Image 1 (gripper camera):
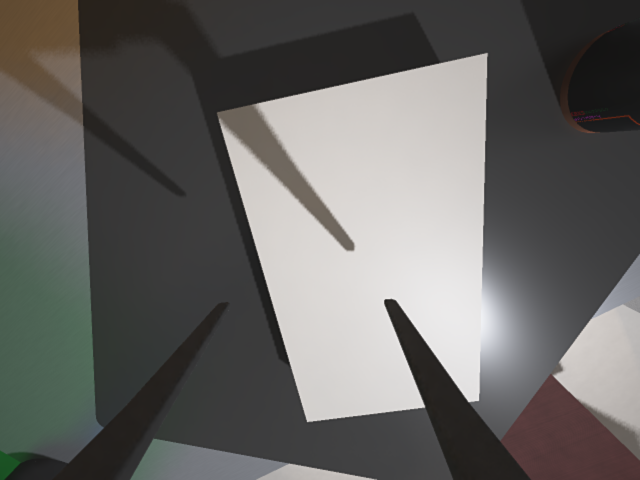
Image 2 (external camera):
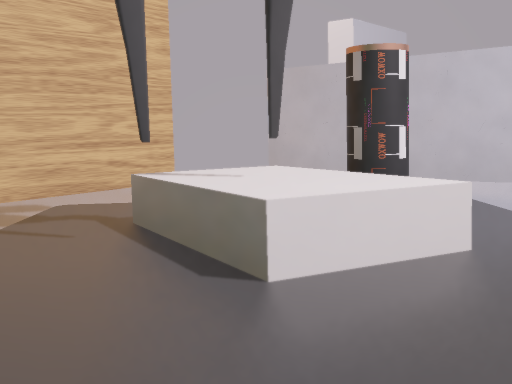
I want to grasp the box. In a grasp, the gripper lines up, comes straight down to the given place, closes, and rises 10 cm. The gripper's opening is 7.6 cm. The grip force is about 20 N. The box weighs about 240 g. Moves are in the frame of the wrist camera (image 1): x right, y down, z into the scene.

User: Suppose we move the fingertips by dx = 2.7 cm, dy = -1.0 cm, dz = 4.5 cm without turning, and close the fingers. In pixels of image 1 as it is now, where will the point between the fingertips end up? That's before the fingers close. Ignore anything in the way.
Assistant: (349, 271)

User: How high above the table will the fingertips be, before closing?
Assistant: 1.5 cm

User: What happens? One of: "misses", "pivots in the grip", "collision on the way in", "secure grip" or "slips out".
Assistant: collision on the way in

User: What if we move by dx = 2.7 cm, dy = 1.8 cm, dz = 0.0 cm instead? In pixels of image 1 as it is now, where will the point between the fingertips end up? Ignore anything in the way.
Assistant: (362, 340)

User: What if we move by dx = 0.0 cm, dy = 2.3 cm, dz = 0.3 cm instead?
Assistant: (306, 346)

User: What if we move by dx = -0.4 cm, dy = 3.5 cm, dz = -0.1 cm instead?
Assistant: (299, 376)

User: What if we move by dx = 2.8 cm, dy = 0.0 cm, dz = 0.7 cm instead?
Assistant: (361, 300)
